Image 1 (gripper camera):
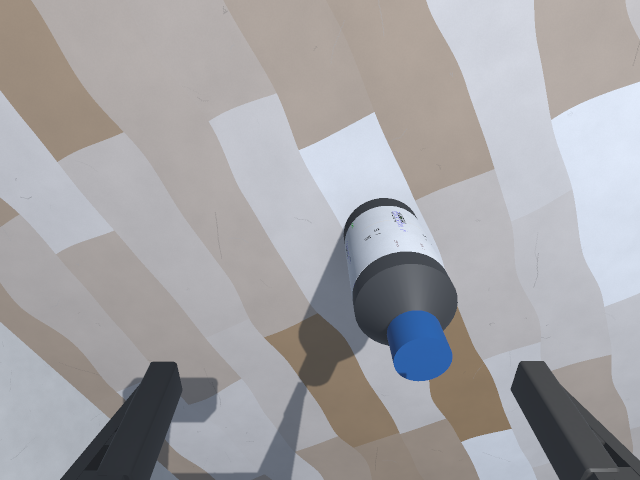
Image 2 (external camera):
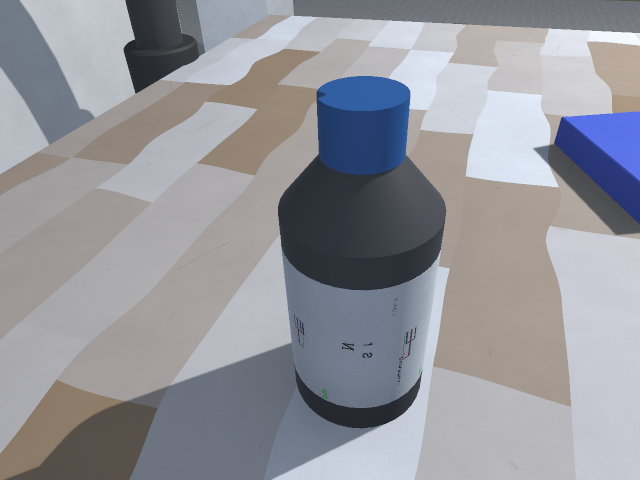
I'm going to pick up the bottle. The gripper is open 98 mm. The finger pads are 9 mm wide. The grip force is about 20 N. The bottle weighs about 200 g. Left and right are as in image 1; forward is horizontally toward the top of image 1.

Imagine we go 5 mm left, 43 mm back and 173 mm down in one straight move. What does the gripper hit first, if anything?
The bottle
